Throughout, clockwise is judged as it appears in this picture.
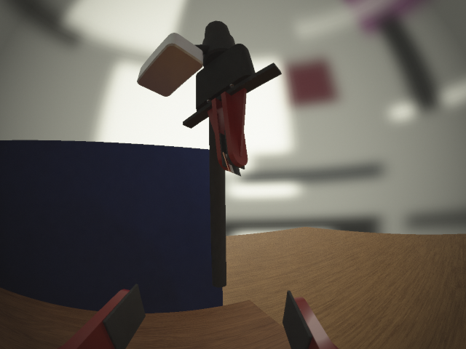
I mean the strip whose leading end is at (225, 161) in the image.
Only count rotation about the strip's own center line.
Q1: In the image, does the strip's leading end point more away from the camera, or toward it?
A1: toward
